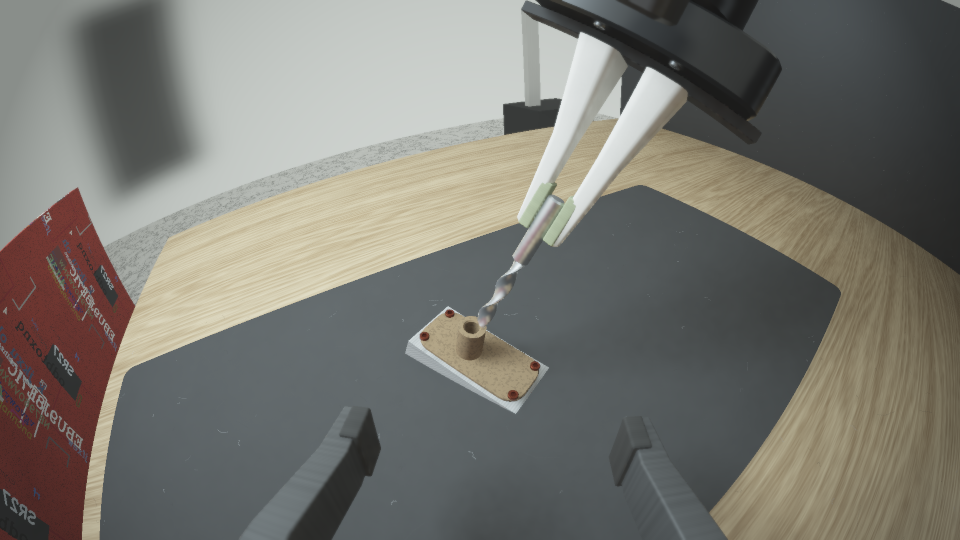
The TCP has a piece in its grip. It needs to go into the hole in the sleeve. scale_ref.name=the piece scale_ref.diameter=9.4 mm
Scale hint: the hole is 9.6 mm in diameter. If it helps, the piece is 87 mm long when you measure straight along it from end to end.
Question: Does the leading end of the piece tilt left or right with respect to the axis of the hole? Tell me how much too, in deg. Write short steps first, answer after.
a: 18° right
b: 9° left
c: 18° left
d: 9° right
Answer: Leading end at (481, 322)
50 mm back along its center line: (521, 258)
If it were straight, that would be at (491, 257)
The difference has a component of 30.3 px right
At about 1.95 px/mm, that's 30.3 / 1.95 = 15.5 mm
Its back end leans asin(15.5 / 50) = 18° that way, so its leading end points left
Answer: c

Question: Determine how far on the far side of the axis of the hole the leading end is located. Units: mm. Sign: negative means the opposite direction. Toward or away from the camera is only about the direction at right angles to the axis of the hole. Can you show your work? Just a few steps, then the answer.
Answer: Leading end at (481, 322), hole at (472, 326)
Gap along the axis ≈ 8.6 mm
Pushed straight in, it lands at (479, 331)
Its miss has a component of 3.0 px towards the camera
Scale that way ≈ 1.25 px/mm
Offset = 3.0 / 1.25 = 2.4 mm
Answer: -2.4

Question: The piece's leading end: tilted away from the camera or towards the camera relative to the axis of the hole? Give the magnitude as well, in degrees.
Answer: 9° towards

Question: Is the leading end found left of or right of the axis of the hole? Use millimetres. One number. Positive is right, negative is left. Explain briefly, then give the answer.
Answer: Leading end at (481, 322), hole at (472, 326)
Gap along the axis ≈ 8.6 mm
Pushed straight in, it lands at (479, 331)
Its miss has a component of 7.9 px right
Scale that way ≈ 1.63 px/mm
Offset = 7.9 / 1.63 = 4.8 mm
Answer: 4.8
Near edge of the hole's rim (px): (471, 332)
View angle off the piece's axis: 52°
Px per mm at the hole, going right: 1.6
